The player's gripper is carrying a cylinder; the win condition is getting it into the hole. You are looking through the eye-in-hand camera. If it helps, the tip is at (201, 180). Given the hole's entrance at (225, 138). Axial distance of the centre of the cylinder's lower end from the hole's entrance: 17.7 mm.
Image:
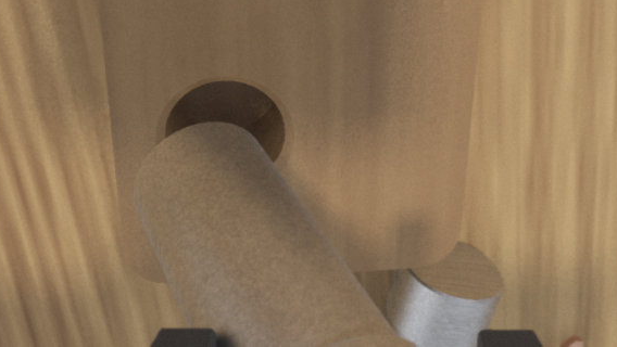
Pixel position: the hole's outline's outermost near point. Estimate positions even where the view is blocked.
(226, 84)

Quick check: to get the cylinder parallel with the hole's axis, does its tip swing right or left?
Right

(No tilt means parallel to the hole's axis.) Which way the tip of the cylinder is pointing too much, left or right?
It points too much to the left.

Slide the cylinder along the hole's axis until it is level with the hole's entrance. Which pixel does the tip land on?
(203, 125)

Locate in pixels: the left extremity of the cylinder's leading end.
(133, 195)

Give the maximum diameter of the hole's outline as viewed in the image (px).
121

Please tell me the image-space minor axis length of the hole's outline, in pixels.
105

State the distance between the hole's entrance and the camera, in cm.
14.3 cm

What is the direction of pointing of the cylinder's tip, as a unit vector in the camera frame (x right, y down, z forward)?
[-0.45, -0.44, 0.78]

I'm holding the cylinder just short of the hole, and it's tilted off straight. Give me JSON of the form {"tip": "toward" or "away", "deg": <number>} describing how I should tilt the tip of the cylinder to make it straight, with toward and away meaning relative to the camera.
{"tip": "away", "deg": 5}

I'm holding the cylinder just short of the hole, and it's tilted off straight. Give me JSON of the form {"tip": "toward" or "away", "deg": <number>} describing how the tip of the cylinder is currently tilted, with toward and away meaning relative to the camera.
{"tip": "toward", "deg": 5}

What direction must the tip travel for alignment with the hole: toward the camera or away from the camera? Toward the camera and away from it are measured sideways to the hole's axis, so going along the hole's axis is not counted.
Away
